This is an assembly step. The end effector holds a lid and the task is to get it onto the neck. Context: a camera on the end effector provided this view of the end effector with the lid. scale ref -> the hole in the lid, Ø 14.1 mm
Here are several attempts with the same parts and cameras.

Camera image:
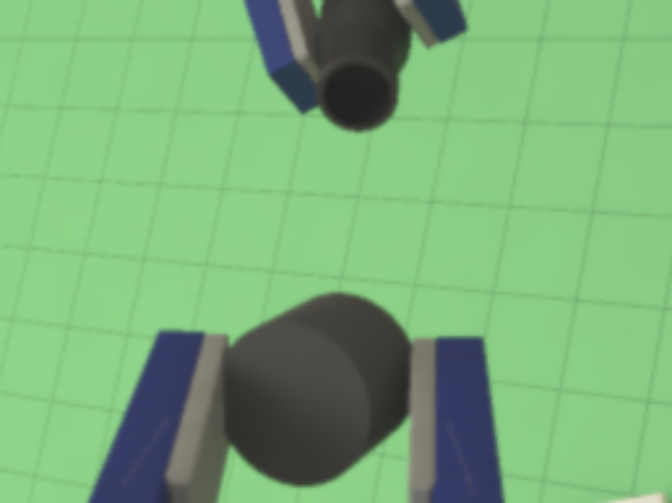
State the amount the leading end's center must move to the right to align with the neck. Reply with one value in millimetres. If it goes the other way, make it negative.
-2.4
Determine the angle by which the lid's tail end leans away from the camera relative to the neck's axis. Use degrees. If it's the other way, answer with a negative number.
-17

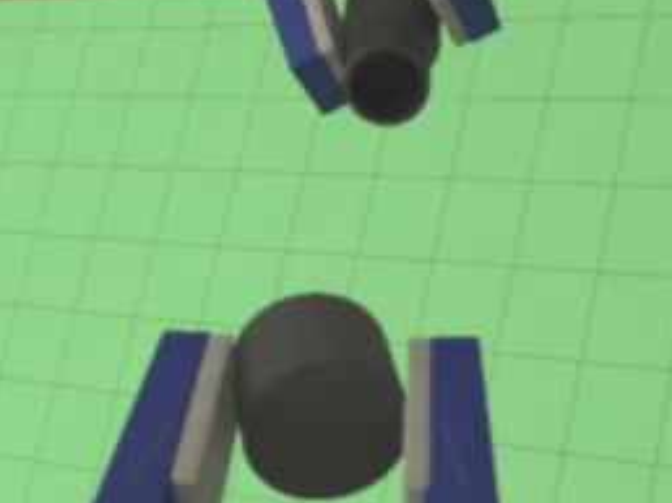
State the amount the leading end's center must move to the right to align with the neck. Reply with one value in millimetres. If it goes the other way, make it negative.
+5.3

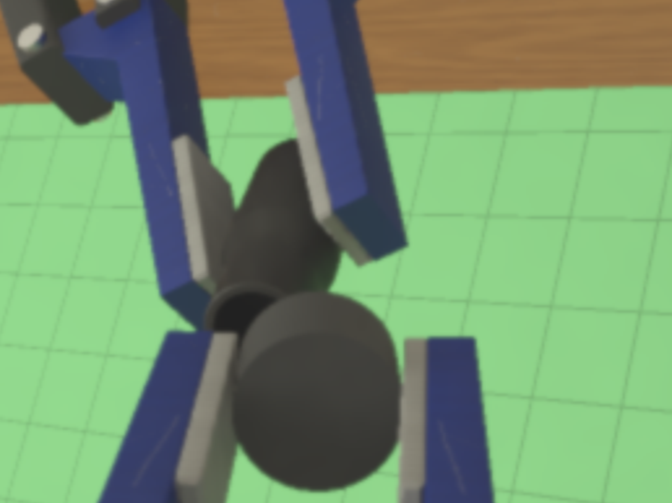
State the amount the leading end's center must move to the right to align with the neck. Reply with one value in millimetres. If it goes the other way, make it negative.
-8.3
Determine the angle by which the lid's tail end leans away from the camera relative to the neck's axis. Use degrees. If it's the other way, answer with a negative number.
-11

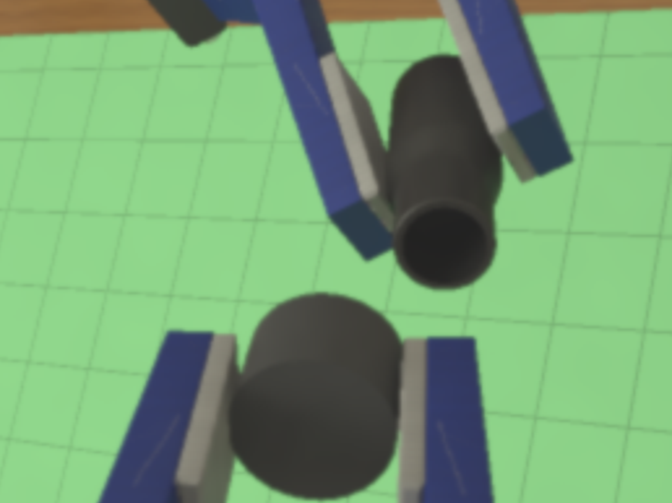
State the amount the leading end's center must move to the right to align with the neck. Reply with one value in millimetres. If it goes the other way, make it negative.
+12.6
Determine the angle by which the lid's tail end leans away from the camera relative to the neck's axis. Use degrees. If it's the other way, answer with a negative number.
0

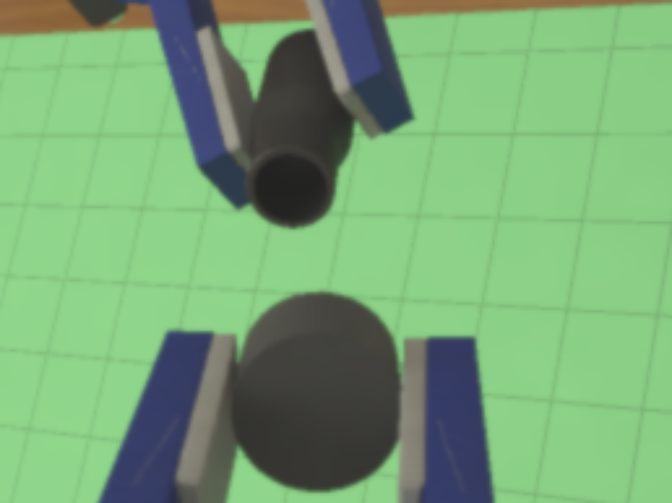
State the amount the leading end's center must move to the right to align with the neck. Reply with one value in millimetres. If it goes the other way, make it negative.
-7.0
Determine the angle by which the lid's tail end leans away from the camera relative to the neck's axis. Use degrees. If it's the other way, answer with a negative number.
-12

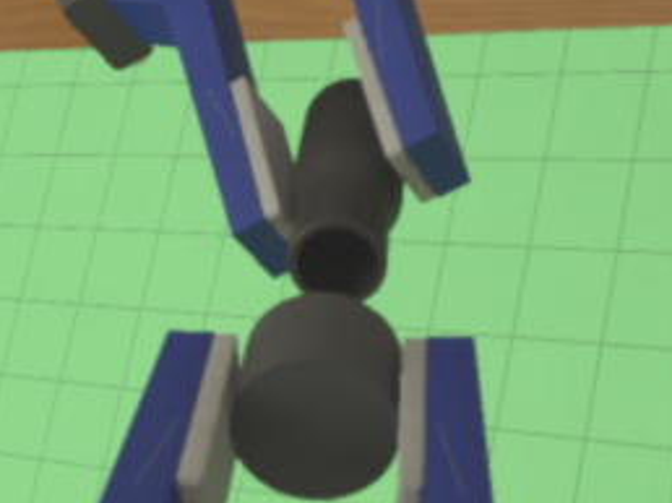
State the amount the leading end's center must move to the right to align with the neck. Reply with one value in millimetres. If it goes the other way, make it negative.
0.0
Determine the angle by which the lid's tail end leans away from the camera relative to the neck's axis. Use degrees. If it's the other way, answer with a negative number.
0

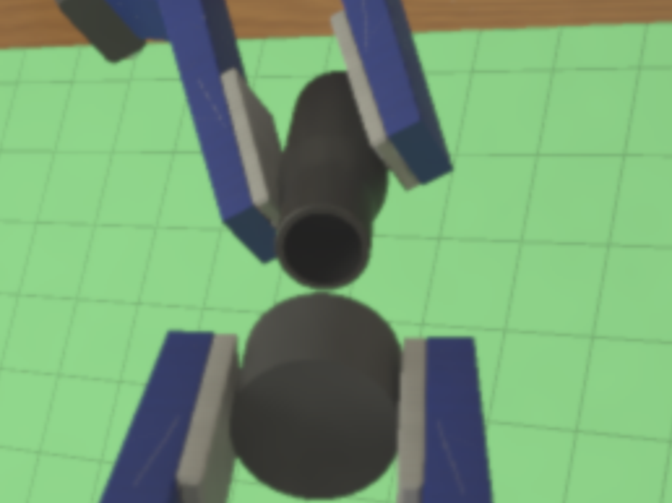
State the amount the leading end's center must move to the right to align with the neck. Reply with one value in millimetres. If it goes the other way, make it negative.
-2.0
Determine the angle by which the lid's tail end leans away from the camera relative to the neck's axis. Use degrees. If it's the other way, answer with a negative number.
0

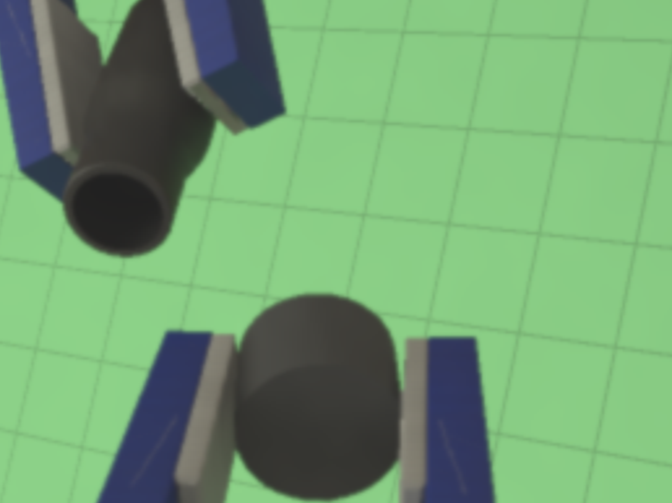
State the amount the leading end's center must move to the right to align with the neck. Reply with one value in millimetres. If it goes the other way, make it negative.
-25.4
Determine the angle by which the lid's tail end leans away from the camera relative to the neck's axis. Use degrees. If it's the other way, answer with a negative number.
-6
